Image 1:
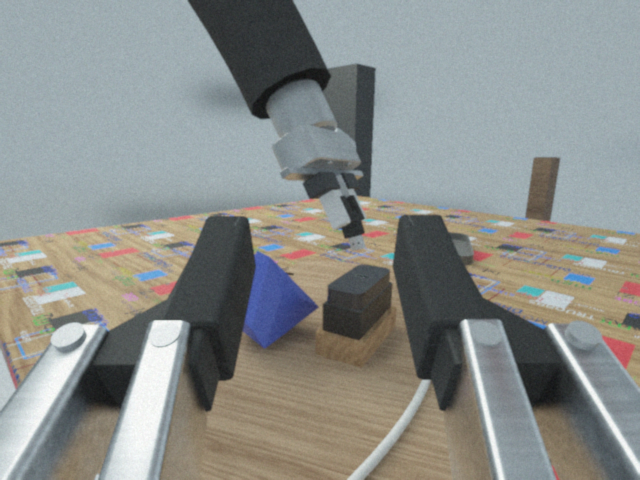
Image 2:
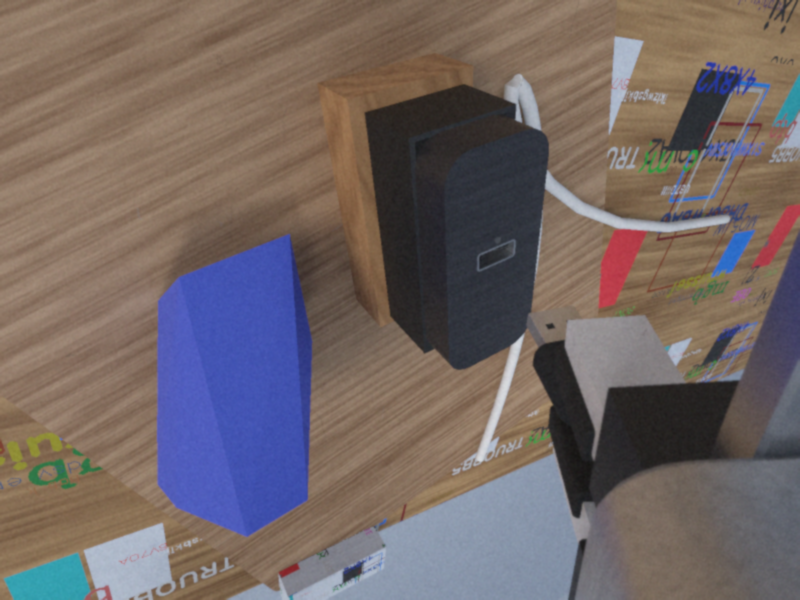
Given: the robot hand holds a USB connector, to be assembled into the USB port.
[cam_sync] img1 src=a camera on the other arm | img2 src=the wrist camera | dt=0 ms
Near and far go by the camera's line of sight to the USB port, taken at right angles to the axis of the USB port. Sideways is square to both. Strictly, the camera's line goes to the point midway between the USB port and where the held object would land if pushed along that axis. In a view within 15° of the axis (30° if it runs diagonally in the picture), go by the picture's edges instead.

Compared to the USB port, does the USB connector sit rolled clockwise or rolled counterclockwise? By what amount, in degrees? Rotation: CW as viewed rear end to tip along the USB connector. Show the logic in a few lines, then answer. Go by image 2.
Across its tip, its midline runs from (526, 319) to (572, 311)
Matched to the USB port, that would run from (526, 319) to (572, 310)
So it's rolled about 1° clockwise
Answer: 1 degree clockwise
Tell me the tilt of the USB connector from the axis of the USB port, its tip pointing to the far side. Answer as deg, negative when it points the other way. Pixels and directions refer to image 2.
11
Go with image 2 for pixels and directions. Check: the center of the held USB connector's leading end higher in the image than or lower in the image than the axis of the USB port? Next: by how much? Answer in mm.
4.4 mm lower
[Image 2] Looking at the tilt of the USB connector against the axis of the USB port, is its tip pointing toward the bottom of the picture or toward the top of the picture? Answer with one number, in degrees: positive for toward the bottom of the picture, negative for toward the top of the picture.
-16
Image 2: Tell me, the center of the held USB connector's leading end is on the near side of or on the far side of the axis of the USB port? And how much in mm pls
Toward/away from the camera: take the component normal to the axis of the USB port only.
0.1 mm to the near side
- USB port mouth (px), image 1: (362, 276)
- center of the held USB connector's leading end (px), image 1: (358, 249)
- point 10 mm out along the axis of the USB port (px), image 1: (363, 265)
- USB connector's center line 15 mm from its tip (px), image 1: (353, 232)
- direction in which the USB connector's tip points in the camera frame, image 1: [0.31, 0.94, 0.12]
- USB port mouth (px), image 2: (496, 255)
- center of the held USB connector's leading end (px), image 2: (549, 315)
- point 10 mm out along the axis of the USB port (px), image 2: (520, 272)
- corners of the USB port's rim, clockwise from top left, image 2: (479, 255), (514, 240), (513, 254), (478, 270)
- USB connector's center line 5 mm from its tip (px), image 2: (557, 328)
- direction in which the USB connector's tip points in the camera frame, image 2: [-0.20, -0.67, 0.72]
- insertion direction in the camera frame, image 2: [-0.51, -0.53, 0.68]
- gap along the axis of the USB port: 25.2 mm
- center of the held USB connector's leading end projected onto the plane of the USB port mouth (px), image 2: (486, 267)
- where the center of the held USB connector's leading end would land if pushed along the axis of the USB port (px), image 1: (357, 276)
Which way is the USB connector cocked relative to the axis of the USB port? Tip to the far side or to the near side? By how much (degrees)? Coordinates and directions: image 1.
5 degrees to the near side
